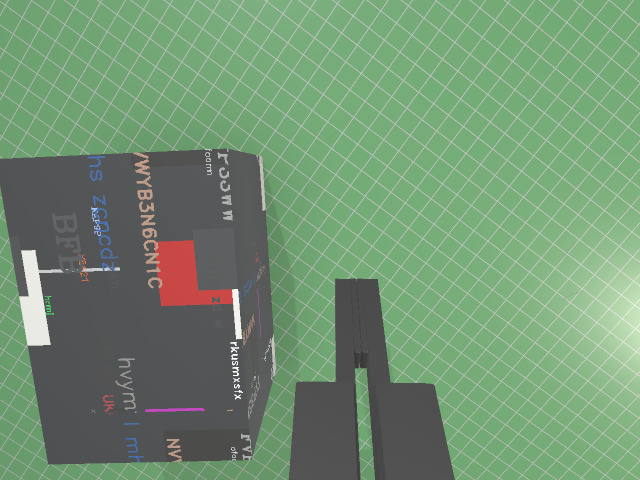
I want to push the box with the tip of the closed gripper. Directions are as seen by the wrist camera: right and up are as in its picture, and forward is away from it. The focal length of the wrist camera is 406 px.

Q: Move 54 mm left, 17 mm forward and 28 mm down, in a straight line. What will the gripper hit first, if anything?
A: The box

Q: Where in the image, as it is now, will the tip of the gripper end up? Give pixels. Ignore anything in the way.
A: (220, 348)

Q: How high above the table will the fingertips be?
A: 40 mm

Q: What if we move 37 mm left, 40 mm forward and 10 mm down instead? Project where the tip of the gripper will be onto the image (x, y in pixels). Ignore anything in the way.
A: (268, 297)

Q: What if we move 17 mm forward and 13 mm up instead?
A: (352, 249)

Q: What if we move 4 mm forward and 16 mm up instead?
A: (354, 243)

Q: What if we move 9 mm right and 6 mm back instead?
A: (382, 288)
